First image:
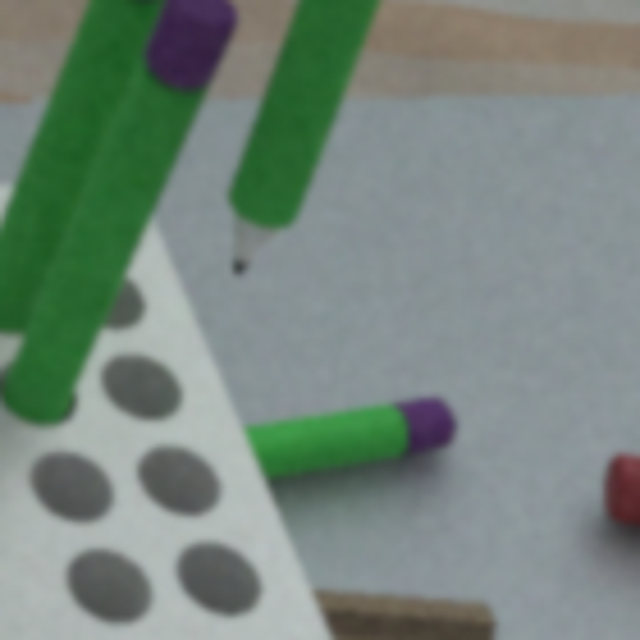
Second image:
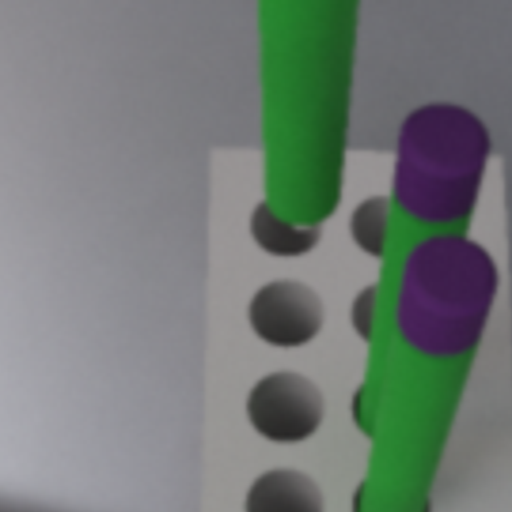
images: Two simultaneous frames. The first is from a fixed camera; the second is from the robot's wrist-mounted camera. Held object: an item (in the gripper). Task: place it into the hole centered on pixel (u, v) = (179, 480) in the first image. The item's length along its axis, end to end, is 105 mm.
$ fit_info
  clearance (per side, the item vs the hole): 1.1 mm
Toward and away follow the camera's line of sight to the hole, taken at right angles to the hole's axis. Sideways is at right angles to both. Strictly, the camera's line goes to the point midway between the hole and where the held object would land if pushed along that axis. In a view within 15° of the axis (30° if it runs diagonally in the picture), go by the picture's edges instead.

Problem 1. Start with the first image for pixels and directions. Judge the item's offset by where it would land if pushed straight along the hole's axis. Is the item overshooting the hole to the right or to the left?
left
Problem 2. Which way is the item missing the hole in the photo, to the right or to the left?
It's missing it to the left.
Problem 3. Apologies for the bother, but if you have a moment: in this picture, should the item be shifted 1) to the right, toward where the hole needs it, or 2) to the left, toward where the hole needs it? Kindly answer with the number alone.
1
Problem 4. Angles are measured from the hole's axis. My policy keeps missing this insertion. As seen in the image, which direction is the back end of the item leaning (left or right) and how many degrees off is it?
Left, 4 degrees
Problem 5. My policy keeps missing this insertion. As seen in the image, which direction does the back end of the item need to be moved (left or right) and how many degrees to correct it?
Right, 4 degrees
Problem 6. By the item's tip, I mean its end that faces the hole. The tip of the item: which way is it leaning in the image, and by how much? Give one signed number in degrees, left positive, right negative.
-4°
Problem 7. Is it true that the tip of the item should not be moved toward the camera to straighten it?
Yes
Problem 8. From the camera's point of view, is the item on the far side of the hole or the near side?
The far side
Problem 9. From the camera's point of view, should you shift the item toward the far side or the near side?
The near side
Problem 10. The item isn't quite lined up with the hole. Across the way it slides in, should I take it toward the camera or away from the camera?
toward
